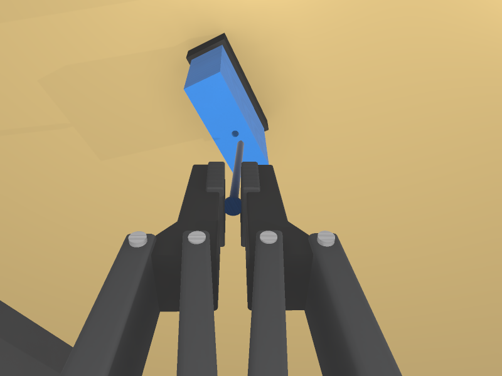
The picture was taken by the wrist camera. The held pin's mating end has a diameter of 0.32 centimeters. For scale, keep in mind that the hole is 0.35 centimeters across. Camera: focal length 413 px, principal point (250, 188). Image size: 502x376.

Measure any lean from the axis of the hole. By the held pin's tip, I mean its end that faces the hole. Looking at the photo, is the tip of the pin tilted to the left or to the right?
To the right.
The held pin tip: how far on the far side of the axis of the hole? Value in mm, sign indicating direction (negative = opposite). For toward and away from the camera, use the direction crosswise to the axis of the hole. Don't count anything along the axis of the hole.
+0.4
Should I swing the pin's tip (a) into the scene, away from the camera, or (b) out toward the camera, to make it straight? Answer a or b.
b
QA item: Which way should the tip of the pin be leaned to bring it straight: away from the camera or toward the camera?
The tip should be leaned 8° toward the camera.
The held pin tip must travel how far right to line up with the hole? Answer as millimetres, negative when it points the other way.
-2.8
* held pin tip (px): (241, 140)
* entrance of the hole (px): (235, 133)
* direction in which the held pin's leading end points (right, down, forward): [0.02, -0.44, 0.90]
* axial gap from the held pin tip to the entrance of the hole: 6.5 mm
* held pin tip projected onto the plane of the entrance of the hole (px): (240, 134)
